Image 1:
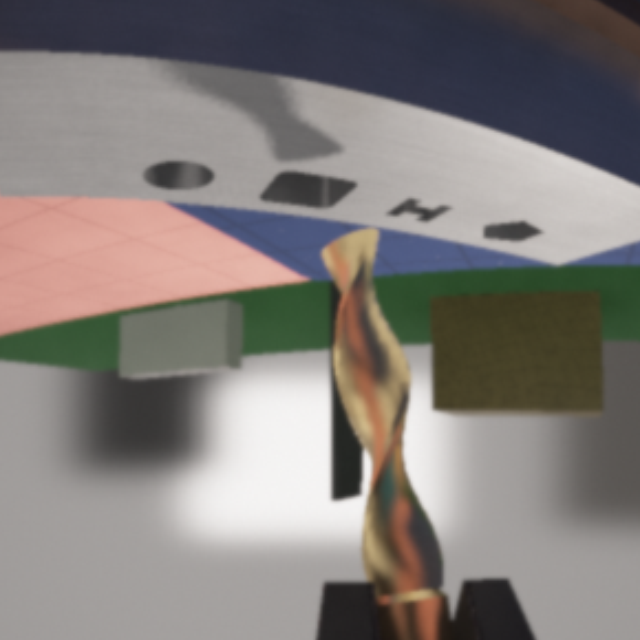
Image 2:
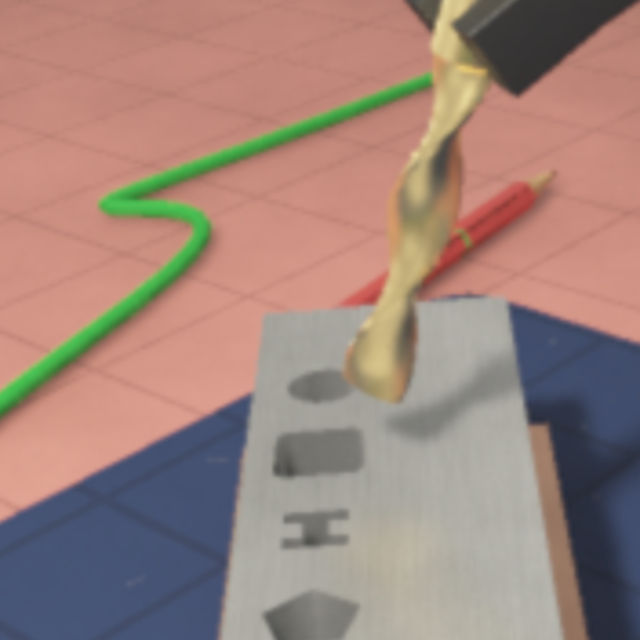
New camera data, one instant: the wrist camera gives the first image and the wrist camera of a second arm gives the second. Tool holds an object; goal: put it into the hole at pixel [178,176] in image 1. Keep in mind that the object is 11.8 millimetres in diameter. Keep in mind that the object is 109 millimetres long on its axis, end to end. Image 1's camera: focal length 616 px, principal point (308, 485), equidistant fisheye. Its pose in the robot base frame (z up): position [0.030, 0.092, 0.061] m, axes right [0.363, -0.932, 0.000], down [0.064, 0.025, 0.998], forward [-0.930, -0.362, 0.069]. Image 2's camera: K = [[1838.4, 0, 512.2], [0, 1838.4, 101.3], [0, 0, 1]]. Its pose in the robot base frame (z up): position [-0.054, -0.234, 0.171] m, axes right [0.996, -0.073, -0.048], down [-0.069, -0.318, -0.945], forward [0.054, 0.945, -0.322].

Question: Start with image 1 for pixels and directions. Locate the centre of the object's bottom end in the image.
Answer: (349, 243)

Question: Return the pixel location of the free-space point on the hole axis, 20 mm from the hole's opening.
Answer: (173, 279)

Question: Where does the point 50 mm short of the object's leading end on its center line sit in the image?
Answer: (397, 527)

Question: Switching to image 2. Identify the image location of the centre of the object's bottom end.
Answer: (372, 388)

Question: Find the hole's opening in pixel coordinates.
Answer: (323, 386)

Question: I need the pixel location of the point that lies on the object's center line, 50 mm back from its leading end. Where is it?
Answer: (448, 119)

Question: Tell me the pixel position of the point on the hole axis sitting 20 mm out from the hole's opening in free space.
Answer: (314, 288)

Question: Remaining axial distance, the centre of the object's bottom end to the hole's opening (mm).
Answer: 13.6 mm

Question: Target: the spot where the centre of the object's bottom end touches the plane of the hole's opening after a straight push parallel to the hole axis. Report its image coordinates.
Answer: (378, 459)

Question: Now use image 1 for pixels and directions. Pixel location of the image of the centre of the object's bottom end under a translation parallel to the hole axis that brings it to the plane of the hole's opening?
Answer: (348, 174)

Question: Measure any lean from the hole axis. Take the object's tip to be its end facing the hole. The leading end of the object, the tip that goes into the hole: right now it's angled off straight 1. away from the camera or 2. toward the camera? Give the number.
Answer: 1

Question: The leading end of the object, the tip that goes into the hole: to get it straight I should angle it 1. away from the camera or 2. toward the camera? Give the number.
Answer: 2

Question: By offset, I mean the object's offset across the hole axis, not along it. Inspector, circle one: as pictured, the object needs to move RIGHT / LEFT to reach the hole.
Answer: Left

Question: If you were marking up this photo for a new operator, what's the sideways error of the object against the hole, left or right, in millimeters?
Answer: Right, 30.5 mm

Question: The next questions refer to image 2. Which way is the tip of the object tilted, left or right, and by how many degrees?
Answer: Left, 18 degrees
